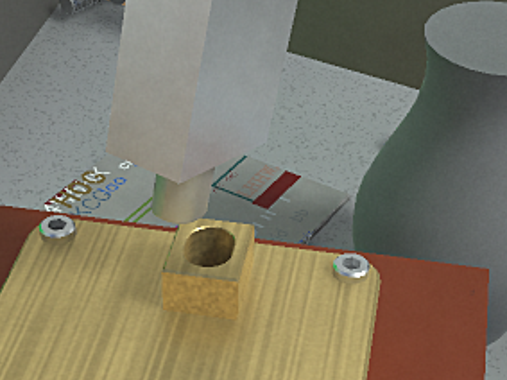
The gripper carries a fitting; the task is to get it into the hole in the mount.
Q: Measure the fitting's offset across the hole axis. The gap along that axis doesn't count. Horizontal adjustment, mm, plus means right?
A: 5.1 mm
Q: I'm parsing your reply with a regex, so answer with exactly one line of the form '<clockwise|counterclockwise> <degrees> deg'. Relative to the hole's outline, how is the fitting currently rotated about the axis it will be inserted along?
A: clockwise 21 deg
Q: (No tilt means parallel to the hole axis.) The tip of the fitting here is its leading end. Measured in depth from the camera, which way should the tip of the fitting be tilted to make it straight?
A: Away from the camera
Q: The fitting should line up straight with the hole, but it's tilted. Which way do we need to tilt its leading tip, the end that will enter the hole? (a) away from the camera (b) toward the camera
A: a
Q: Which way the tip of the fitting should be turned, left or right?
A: It should be turned to the right.
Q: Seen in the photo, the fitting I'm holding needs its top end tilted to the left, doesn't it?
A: Yes
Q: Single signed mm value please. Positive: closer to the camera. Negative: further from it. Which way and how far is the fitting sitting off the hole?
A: -0.9
